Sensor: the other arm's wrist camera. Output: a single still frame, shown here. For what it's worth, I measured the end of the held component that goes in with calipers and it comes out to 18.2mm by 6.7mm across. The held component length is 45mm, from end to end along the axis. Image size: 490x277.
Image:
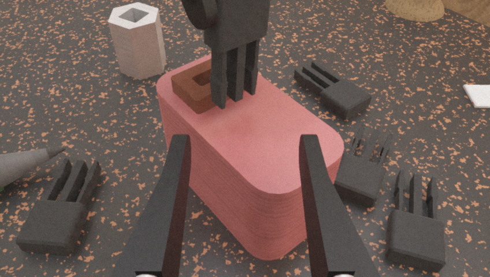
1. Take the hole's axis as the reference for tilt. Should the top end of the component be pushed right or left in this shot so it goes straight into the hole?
Left.
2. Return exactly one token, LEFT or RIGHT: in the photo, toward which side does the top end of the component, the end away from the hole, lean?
RIGHT
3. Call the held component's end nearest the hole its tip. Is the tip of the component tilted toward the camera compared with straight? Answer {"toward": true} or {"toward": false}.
{"toward": true}
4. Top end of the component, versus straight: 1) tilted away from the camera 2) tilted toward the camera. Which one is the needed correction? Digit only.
2
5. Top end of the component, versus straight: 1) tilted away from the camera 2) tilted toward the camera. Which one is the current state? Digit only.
1
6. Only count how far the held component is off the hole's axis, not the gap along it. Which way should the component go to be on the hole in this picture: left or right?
left
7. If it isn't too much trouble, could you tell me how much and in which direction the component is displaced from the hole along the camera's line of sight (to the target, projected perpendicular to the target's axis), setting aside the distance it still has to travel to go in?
16.0 mm toward the camera
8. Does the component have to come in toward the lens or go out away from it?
out
